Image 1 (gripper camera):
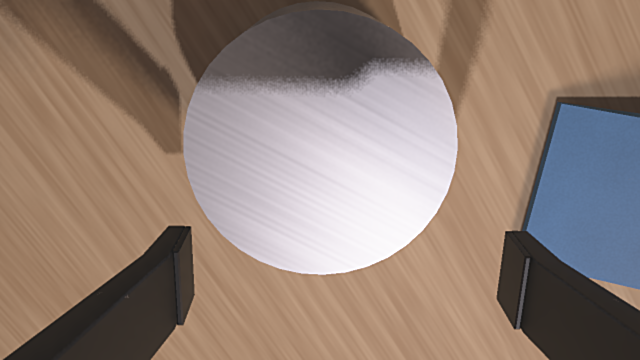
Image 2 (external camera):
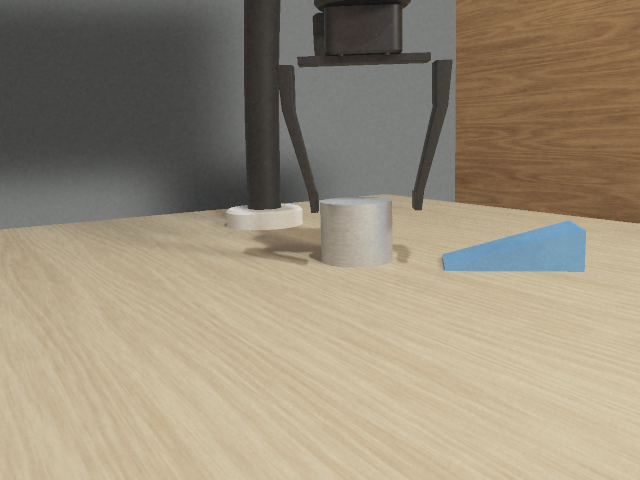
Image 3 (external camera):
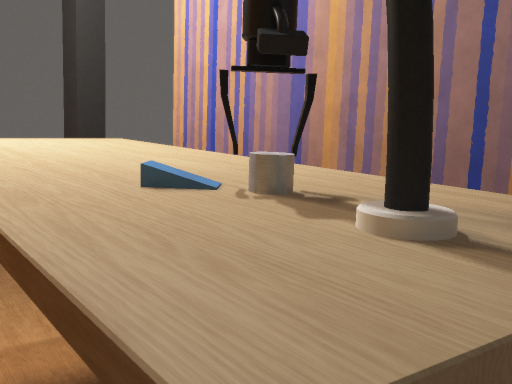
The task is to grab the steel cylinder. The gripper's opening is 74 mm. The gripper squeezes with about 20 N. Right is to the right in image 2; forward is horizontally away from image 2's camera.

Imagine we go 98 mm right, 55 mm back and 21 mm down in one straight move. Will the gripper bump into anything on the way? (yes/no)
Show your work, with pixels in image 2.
Path of the gripper's tip: (365, 210) to (510, 245)
Height above the table: 46 mm to 25 mm
Nothing is in the way.
Answer: no
